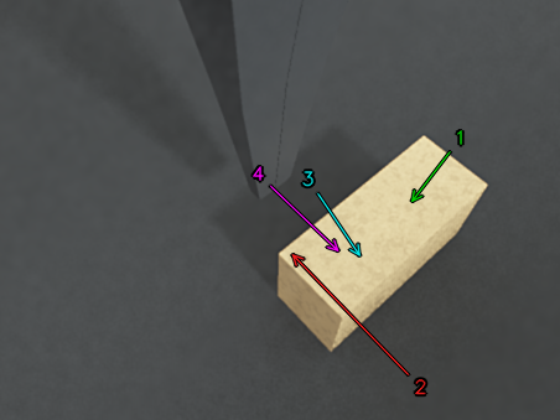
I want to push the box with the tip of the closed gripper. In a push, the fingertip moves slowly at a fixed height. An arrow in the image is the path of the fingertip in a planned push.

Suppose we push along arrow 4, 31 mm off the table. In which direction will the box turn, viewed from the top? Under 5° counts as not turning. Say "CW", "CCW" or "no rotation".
CCW
